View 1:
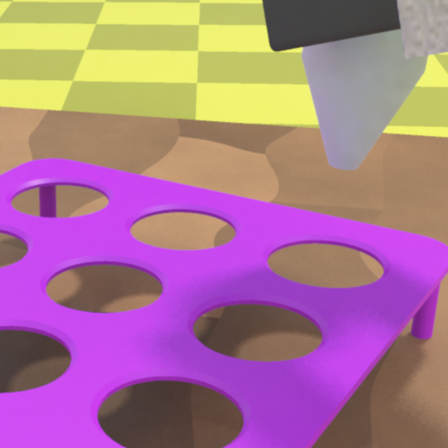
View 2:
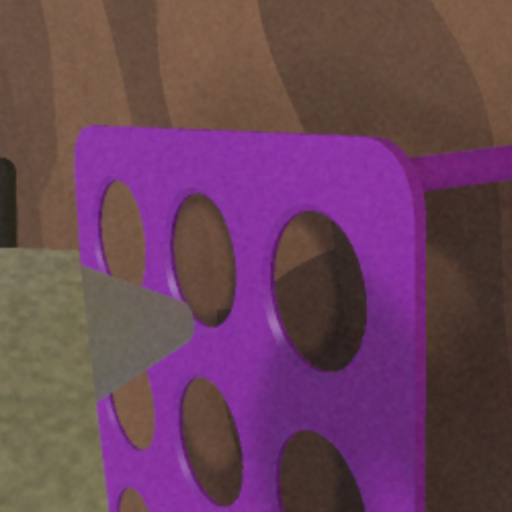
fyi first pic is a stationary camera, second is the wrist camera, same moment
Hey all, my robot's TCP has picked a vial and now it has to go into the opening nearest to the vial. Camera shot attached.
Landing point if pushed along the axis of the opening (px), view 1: (332, 263)

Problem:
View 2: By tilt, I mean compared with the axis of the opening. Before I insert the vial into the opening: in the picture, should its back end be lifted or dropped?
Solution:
Dropped

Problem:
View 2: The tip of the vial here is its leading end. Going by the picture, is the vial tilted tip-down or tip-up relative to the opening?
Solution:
tip-down
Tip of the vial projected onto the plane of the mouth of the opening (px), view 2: (318, 299)
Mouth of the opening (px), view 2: (310, 293)
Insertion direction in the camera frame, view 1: [0.02, 0.90, 0.44]
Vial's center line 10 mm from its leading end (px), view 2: (124, 329)

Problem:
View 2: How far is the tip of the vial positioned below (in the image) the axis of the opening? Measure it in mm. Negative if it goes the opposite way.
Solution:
+1.3
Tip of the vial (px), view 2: (183, 322)
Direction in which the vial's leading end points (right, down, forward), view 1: [-0.06, 0.90, 0.43]
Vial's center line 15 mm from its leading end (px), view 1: (355, 98)

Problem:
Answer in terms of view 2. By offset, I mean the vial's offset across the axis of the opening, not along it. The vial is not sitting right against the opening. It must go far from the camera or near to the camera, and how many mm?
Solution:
Far from the camera, by 1.8 mm.

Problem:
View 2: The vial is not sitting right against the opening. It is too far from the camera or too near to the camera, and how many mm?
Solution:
Too near to the camera, by 1.8 mm.
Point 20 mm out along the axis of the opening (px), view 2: (198, 311)
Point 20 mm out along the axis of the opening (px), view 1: (333, 178)
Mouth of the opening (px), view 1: (325, 259)
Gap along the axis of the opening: 23.7 mm
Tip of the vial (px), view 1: (343, 165)

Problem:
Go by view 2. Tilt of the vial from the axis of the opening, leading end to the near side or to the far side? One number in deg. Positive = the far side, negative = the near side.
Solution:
+4

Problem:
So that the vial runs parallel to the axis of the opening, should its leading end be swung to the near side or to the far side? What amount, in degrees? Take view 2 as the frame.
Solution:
4° to the near side

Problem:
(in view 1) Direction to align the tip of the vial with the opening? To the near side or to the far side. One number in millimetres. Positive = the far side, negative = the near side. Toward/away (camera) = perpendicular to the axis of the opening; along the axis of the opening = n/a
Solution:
+1.4

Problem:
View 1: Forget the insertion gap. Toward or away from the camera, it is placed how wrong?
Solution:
Too much toward the camera

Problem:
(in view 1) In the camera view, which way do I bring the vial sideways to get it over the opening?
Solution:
To the left

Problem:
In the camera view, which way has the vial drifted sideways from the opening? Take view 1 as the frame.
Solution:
To the right

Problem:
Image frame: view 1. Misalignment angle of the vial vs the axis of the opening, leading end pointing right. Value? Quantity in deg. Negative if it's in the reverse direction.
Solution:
-4
